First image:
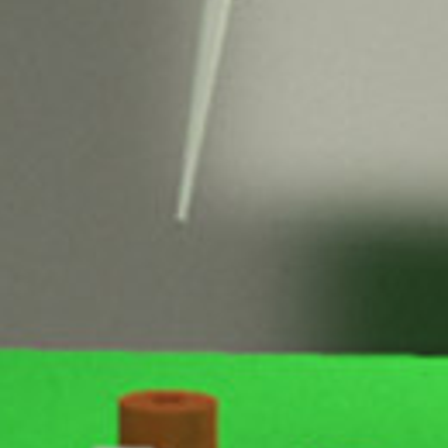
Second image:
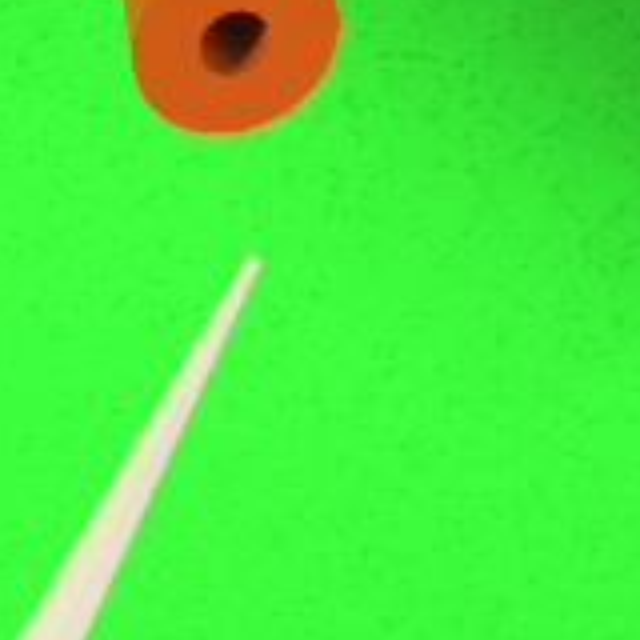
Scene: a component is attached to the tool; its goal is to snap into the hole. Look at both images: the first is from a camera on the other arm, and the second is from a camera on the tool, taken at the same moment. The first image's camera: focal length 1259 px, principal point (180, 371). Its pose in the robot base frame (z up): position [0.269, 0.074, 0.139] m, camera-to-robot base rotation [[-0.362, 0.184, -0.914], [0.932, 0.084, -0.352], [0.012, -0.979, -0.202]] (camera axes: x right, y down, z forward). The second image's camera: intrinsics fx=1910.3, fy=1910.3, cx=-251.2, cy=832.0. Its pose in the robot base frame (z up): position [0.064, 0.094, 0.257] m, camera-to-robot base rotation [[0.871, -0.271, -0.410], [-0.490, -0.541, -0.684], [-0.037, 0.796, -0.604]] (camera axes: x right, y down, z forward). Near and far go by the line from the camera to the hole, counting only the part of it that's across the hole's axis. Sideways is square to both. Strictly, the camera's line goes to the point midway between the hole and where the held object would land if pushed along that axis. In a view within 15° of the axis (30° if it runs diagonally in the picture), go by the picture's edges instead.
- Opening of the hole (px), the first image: (168, 400)
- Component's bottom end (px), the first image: (180, 222)
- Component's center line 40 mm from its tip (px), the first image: (209, 45)
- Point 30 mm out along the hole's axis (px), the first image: (170, 243)
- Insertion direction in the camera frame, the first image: [-0.01, 0.98, 0.20]
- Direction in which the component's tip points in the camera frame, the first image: [-0.14, 0.92, -0.36]
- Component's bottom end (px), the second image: (253, 260)
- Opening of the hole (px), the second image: (234, 43)
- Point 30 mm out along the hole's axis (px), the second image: (275, 234)
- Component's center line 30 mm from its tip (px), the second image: (99, 549)
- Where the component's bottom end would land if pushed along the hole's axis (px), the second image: (210, 42)
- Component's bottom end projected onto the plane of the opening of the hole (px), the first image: (178, 398)

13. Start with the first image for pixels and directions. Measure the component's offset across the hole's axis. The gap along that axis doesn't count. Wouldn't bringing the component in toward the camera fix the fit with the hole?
Yes

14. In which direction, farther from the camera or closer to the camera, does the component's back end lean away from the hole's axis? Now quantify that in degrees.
Farther, 33.1 deg
